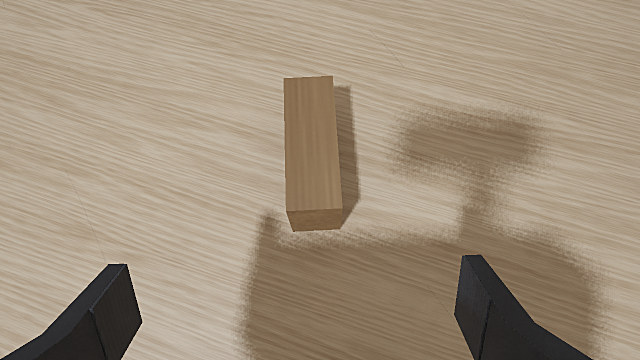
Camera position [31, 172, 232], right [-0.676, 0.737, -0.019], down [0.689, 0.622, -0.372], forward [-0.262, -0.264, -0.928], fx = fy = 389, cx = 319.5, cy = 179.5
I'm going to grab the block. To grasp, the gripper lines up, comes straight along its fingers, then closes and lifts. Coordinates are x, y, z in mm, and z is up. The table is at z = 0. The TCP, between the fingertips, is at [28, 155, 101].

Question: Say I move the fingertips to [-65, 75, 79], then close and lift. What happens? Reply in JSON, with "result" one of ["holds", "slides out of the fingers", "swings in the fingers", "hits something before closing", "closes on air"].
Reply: {"result": "closes on air"}

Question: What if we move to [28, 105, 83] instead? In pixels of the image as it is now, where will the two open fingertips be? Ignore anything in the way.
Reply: [80, 211] and [340, 204]

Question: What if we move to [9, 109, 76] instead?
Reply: [133, 191] and [377, 184]

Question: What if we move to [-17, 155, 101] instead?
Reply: [237, 196] and [532, 188]

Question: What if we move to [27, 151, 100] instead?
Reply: [134, 283] and [450, 276]

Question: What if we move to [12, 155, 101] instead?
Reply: [173, 256] and [485, 249]

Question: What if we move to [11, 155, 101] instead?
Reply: [176, 254] and [487, 246]

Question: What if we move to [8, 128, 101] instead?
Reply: [133, 199] and [425, 191]

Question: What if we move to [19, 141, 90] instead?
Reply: [145, 253] and [430, 245]
